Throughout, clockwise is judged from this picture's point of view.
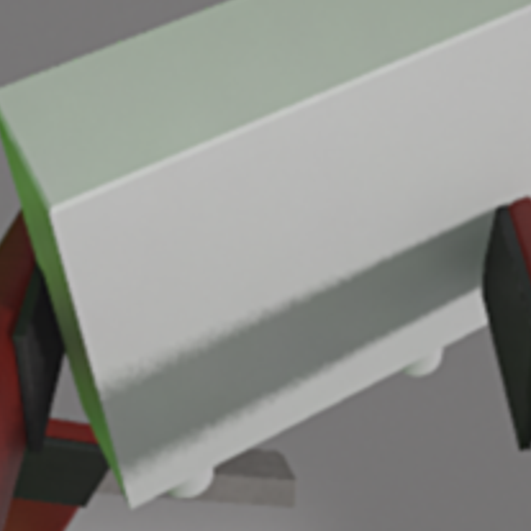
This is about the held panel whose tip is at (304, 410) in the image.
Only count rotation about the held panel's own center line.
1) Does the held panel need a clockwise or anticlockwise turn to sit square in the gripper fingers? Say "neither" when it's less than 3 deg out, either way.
Clockwise
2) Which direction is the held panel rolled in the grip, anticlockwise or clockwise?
Anticlockwise
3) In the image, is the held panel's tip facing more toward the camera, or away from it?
Away
